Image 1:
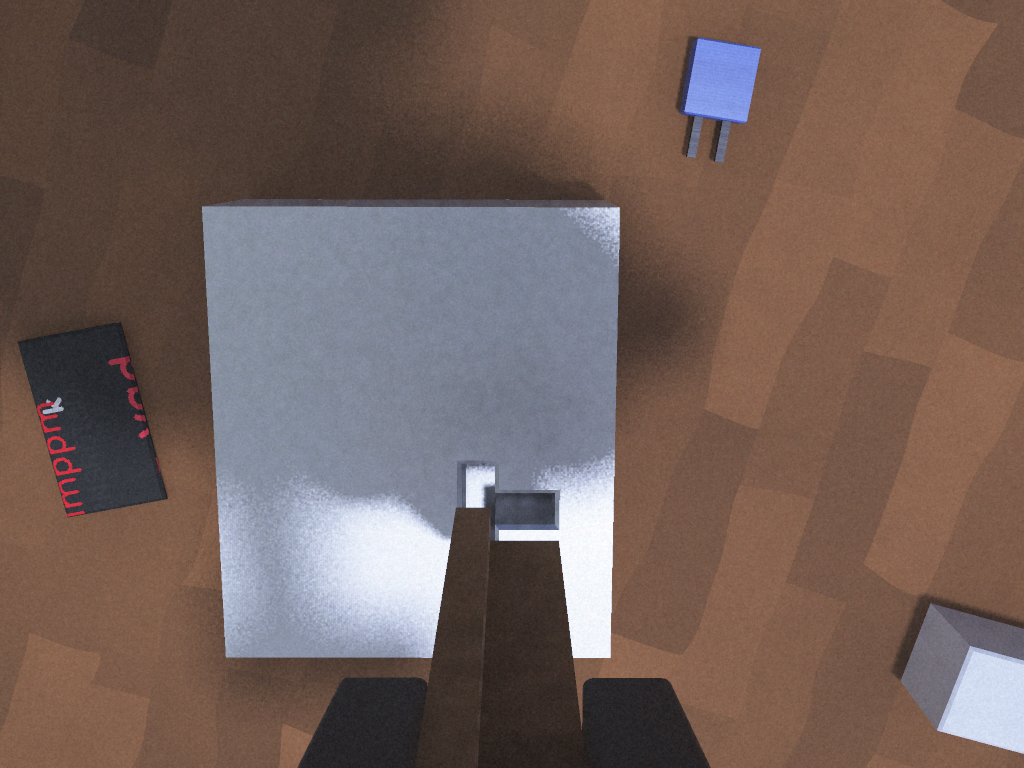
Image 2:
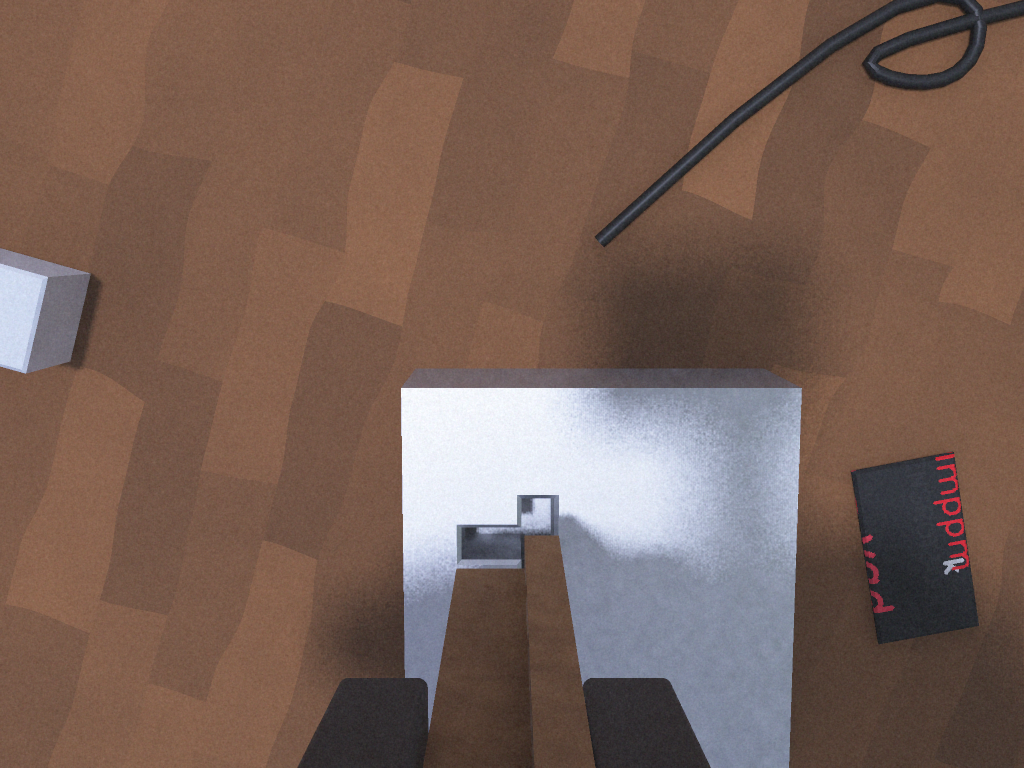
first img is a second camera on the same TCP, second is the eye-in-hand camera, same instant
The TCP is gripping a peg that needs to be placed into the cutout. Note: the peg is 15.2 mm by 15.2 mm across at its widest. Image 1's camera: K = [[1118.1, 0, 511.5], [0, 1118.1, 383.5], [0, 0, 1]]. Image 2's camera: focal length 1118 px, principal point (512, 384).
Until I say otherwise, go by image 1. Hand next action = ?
It's lined up and straight, so push it straight in.
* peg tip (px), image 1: (507, 556)
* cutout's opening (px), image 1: (508, 510)
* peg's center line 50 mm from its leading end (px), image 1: (505, 725)
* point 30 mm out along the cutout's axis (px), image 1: (507, 576)
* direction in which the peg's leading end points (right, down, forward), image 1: [0.00, -0.20, 0.98]
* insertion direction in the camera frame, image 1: [0.00, -0.20, 0.98]
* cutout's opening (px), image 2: (507, 544)
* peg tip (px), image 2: (507, 585)
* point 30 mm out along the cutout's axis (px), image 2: (506, 601)
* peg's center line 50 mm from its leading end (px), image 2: (505, 731)
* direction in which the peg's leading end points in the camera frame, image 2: [0.00, -0.13, 0.99]
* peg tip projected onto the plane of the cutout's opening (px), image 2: (508, 544)
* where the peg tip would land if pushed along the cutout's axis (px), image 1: (508, 510)
